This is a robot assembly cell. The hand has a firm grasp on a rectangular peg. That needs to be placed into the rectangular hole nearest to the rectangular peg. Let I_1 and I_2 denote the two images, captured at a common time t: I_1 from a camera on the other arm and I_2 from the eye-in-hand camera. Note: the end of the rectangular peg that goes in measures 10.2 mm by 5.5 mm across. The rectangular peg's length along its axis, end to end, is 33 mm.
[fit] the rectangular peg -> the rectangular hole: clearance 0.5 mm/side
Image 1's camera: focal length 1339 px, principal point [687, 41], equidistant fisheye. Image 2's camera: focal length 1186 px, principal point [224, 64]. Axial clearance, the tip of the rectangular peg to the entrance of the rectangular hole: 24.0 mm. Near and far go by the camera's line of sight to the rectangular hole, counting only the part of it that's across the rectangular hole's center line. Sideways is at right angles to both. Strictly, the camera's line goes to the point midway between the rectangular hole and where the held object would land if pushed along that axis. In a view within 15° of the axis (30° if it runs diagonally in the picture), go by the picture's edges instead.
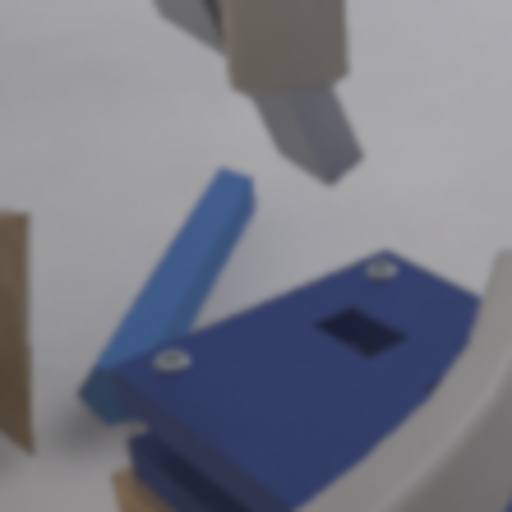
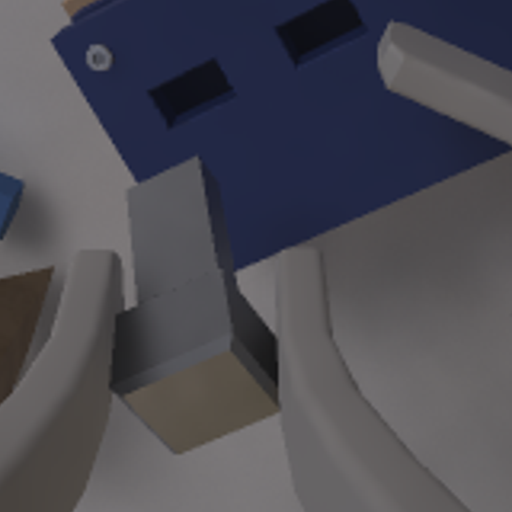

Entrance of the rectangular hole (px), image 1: [359, 330]
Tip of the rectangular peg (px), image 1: [322, 159]
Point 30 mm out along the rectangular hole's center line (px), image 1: [343, 102]
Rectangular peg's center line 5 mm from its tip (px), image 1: [307, 127]
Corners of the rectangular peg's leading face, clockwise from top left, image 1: [285, 155], [313, 132], [360, 162], [332, 186]
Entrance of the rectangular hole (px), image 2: [192, 94]
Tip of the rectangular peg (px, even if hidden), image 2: [172, 183]
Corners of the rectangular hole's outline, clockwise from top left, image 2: [148, 92], [214, 59], [236, 97], [170, 129]
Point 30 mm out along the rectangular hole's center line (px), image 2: [148, 180]
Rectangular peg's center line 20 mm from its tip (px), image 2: [189, 305]
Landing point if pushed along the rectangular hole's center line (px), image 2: [203, 115]
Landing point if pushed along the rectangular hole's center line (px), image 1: [337, 340]

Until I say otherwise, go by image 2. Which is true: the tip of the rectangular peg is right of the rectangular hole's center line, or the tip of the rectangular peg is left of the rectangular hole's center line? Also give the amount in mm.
2.7 mm right

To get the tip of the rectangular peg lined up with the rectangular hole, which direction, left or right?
Left

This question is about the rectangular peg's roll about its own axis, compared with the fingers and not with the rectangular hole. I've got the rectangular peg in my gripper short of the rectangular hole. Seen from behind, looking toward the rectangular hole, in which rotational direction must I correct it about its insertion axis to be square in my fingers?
Clockwise

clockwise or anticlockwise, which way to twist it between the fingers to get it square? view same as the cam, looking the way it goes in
clockwise

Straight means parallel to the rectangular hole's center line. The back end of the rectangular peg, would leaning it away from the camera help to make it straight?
No

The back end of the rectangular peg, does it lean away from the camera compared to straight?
Yes

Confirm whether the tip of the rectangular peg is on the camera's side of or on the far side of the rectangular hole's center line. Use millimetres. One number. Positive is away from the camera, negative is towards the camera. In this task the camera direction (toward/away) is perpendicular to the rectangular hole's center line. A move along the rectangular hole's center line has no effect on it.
+2.1

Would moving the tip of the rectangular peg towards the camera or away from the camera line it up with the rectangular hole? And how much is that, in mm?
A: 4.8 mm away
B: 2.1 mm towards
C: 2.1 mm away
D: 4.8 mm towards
B

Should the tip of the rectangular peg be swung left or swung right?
It should be swung right.

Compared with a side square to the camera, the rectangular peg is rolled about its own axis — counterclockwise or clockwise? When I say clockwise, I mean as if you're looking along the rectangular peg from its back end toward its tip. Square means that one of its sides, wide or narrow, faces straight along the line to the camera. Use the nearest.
Counterclockwise

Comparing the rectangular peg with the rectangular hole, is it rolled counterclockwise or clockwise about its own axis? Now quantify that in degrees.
3° clockwise

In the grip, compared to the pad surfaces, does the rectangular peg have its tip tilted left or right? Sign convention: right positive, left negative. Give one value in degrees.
-8
